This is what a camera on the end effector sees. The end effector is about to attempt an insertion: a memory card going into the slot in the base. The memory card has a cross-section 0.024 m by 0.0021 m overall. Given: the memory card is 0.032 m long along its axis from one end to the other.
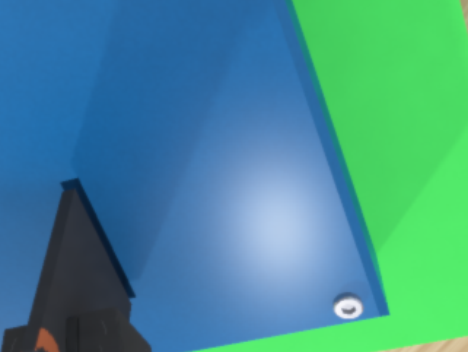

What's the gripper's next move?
It's lined up and straight, so slide it straight in.
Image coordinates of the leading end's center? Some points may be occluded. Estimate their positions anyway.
[98, 248]
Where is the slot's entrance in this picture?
[99, 241]
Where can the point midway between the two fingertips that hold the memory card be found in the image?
[78, 338]
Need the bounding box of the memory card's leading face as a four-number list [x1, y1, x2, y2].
[62, 187, 131, 305]
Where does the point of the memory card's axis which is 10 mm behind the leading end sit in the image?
[89, 294]
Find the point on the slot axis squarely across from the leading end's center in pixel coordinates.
[98, 248]
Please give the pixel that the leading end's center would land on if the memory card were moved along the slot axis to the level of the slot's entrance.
[99, 241]
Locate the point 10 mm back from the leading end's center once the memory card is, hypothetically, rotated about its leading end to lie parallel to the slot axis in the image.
[89, 294]
